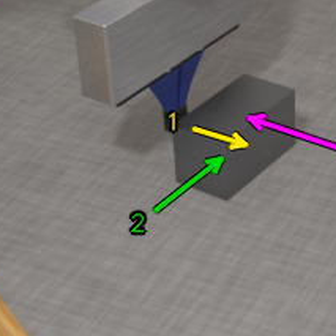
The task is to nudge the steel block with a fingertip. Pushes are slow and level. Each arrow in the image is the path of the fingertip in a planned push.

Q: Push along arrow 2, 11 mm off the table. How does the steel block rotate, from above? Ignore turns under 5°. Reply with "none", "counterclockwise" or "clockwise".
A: none
